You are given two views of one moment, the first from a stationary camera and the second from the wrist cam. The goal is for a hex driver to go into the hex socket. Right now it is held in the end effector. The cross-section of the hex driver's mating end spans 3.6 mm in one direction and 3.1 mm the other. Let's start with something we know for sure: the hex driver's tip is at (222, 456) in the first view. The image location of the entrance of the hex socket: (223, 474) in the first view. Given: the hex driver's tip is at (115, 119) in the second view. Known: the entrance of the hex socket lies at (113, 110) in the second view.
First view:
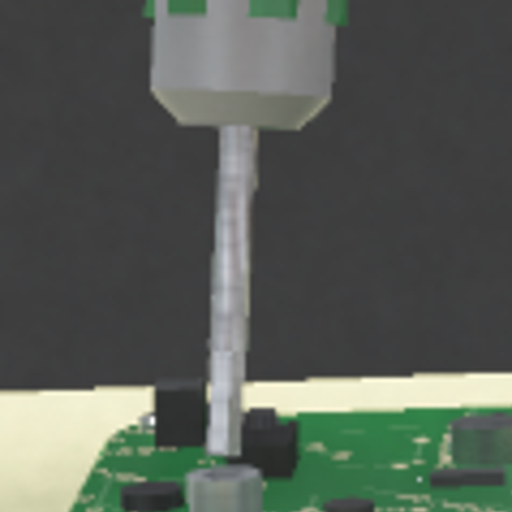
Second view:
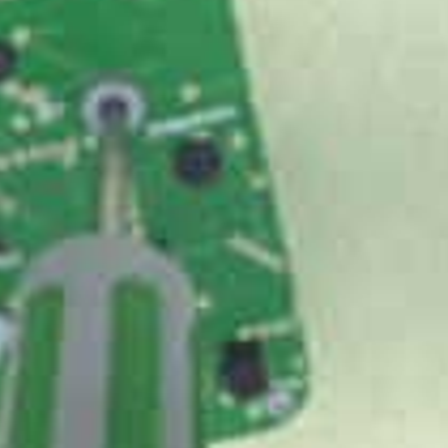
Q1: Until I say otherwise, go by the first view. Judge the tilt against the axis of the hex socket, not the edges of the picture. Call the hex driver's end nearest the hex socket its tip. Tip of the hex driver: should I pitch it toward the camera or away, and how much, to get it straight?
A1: Away, 11°
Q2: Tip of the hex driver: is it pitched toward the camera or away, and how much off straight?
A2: Toward, 11°
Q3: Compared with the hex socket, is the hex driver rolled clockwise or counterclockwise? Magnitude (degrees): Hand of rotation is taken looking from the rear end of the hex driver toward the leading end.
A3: Hard to tell from this view: probably between 26 degrees clockwise and 10 degrees counterclockwise. I'd look again from closer, or from another side.
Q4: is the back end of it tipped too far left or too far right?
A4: right
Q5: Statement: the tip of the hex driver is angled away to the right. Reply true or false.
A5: false
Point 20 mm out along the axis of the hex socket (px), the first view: (210, 266)
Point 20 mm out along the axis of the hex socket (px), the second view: (116, 172)
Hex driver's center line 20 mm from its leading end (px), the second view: (109, 218)
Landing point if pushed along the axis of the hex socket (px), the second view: (115, 115)
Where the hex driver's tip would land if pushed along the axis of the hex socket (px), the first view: (223, 472)
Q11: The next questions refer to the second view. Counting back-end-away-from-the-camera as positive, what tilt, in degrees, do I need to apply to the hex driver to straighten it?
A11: -12 degrees
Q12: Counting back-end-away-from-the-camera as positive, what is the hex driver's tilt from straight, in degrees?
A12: 12 degrees
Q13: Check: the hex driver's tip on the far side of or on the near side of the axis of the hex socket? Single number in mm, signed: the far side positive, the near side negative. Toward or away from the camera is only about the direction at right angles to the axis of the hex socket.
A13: 0.6
